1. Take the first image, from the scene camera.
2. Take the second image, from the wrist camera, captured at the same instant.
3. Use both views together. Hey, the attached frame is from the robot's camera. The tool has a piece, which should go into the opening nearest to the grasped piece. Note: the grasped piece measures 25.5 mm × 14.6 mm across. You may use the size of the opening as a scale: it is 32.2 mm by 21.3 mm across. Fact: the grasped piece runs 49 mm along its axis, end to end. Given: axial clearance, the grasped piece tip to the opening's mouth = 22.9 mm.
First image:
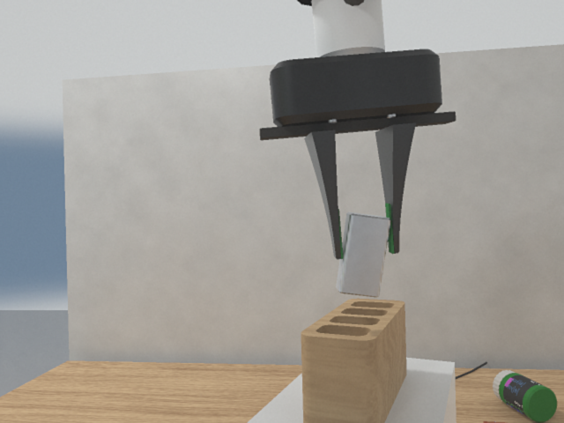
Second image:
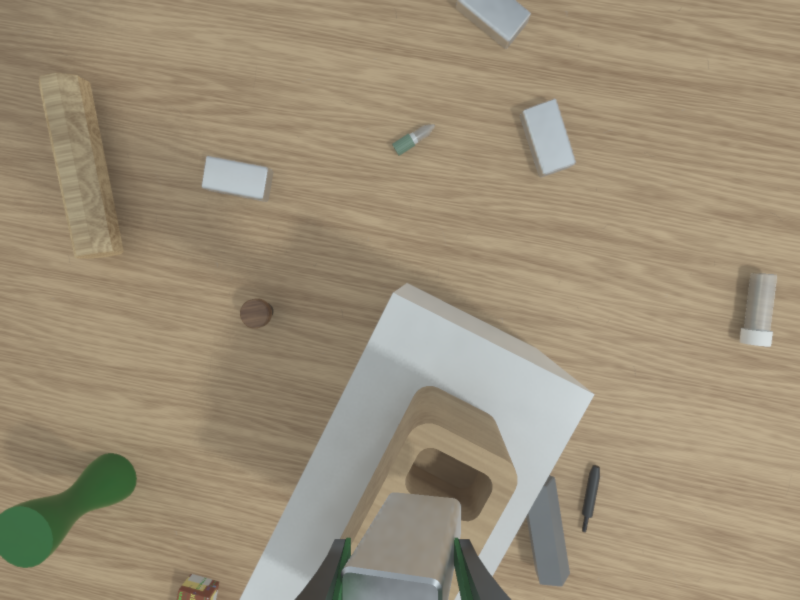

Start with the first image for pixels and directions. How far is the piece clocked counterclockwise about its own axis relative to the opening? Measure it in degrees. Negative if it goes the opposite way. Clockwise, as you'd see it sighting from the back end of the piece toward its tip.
27
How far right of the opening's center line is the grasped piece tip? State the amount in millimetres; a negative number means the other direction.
9.1
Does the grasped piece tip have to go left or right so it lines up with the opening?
Left
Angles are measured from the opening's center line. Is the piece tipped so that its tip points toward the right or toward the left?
Its tip points toward the left.
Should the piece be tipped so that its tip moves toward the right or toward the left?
Its tip should move toward the right.
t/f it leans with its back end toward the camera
true
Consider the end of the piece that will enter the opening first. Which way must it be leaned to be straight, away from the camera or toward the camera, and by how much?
Toward the camera, 3°
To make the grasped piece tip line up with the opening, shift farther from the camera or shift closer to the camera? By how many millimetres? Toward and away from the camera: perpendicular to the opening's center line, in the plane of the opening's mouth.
1.8 mm closer
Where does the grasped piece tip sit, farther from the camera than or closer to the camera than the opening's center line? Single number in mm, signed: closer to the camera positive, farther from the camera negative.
-1.8
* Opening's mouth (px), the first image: (343, 330)
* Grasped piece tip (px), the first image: (357, 292)
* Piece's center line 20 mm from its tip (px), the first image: (361, 261)
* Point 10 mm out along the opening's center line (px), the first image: (342, 314)
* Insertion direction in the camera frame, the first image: [0.03, 1.00, 0.00]
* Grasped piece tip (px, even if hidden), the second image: (423, 515)
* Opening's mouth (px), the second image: (448, 484)
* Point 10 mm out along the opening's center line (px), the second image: (449, 497)
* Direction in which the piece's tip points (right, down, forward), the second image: [0.22, 0.02, 0.97]
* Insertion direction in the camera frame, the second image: [0.07, -0.07, 0.99]
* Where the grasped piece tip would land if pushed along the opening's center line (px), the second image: (424, 484)
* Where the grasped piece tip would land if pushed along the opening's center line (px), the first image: (358, 329)
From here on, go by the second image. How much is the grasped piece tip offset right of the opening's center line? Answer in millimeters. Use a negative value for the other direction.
-9.2
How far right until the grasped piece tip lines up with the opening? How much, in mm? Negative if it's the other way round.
9.2
